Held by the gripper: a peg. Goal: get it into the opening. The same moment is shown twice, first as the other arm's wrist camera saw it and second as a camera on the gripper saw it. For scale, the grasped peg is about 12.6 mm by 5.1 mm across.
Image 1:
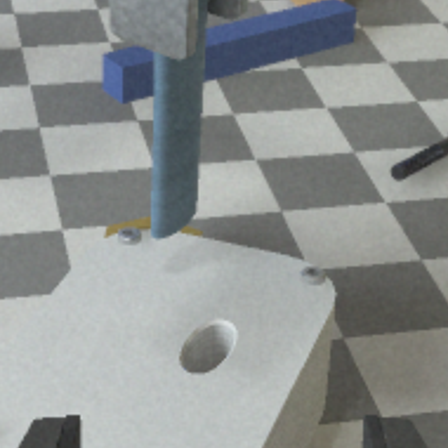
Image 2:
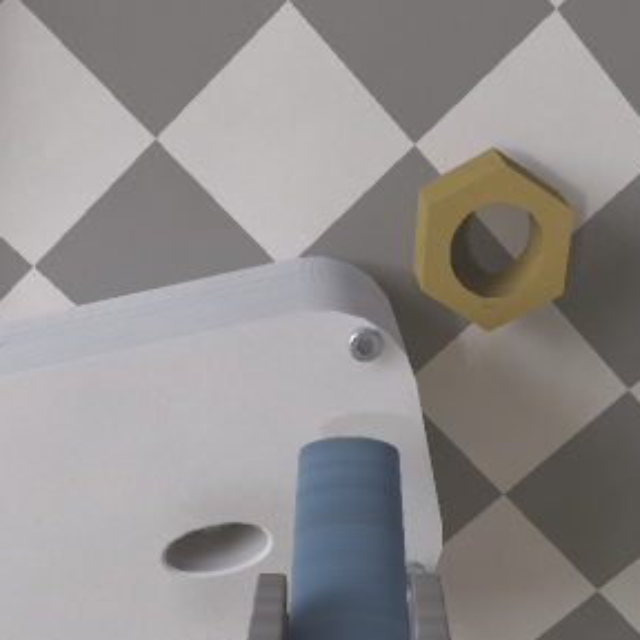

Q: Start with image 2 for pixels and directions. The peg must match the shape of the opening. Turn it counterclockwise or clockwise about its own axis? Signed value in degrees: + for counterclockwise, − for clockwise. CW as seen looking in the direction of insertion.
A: 11

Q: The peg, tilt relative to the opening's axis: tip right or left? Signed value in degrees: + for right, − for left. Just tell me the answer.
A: 5

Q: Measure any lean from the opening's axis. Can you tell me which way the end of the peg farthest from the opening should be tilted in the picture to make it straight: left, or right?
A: Right

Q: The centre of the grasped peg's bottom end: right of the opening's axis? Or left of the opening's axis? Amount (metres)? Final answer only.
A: Right, 0.018 m

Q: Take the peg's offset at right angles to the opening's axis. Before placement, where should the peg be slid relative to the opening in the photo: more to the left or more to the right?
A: It should be slid more to the left.

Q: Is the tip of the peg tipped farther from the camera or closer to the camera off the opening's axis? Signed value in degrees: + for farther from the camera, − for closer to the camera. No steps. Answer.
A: -4

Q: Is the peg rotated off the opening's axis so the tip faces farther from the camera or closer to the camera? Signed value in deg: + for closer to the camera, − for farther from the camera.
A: 4

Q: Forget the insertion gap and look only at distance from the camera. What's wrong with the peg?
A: Too close to the camera.
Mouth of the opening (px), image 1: [208, 346]
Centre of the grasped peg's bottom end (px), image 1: [174, 219]
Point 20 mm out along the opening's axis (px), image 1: [212, 239]
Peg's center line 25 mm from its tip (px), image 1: [179, 93]
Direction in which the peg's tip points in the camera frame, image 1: [-0.05, 0.76, 0.65]
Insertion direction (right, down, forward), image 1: [-0.03, 0.82, 0.57]
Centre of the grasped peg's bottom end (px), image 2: [348, 454]
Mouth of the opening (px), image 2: [216, 550]
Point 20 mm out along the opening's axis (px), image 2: [217, 625]
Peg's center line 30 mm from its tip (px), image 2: [348, 588]
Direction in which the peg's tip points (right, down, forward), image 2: [0.00, -0.60, 0.80]
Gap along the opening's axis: 0.009 m
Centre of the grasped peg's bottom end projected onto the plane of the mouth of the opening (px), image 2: [343, 425]
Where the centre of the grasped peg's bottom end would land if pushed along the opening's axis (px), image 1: [173, 264]
